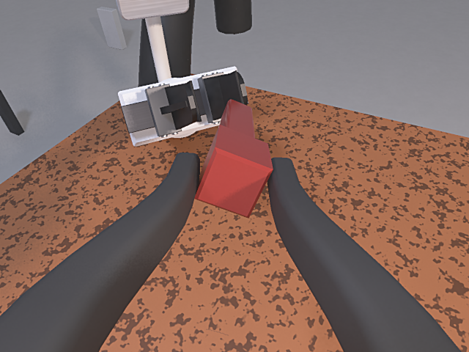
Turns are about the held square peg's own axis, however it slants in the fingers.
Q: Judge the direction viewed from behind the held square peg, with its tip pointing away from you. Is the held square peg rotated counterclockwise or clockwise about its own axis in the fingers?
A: Clockwise

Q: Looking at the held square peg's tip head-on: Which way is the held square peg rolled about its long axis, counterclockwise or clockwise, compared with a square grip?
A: Counterclockwise
